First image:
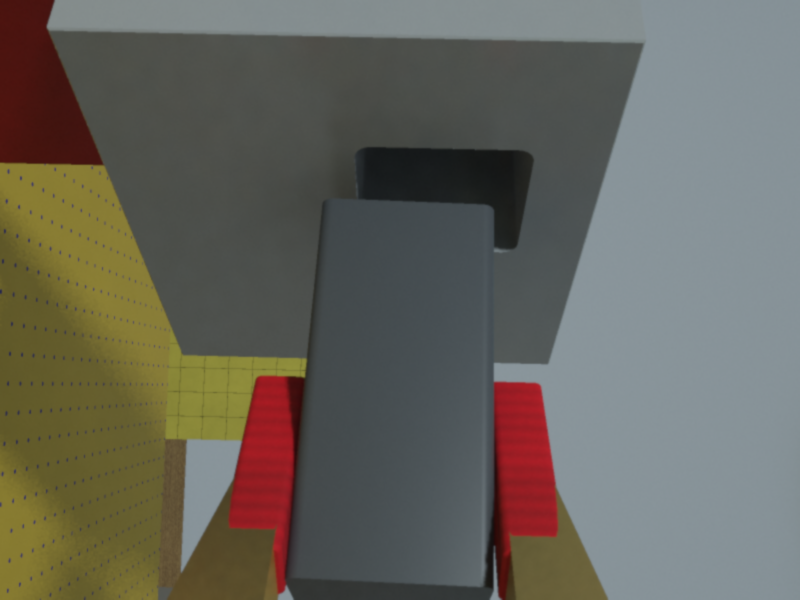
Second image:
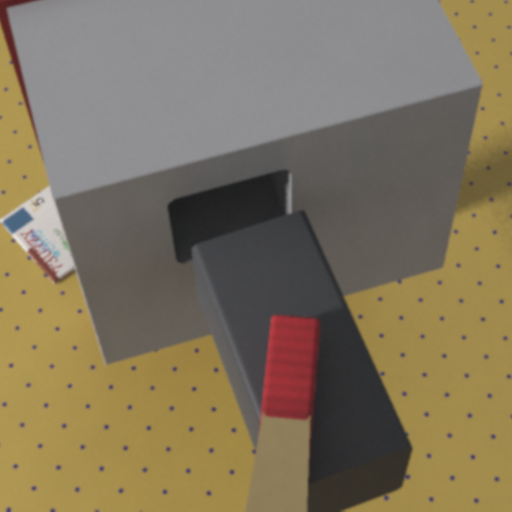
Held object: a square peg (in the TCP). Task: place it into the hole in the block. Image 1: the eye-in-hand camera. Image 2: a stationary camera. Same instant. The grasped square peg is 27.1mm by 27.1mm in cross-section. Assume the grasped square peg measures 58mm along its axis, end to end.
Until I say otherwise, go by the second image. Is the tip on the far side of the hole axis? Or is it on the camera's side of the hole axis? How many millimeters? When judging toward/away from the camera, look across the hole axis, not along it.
far side, 5.8 mm

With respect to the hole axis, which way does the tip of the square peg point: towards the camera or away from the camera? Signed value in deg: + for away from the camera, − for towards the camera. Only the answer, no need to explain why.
-2

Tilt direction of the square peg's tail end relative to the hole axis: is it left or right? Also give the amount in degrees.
right, 3°

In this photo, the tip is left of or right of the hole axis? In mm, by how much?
right, 1.0 mm

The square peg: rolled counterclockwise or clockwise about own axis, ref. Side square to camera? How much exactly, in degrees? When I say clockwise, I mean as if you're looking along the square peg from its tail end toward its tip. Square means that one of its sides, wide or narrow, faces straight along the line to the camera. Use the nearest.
clockwise, 9°

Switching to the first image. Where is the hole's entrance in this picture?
(441, 203)

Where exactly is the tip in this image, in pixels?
(407, 246)

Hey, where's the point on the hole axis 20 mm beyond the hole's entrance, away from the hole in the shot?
(440, 303)

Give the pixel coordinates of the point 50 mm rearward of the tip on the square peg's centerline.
(392, 543)

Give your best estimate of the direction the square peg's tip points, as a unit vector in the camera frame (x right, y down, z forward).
[0.05, -0.88, 0.47]

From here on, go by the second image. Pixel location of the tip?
(250, 256)

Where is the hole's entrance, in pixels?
(232, 218)

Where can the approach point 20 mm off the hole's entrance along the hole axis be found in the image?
(257, 291)

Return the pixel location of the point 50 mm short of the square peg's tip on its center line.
(331, 453)

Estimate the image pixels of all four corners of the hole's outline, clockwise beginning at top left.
(166, 201), (291, 167), (291, 233), (177, 265)

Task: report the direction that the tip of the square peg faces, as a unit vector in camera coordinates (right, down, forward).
[-0.34, -0.77, 0.54]

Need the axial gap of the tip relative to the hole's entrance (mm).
7.9 mm

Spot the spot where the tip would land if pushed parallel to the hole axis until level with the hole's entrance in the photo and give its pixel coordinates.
(240, 228)

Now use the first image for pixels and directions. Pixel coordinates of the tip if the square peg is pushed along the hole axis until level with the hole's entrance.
(408, 209)
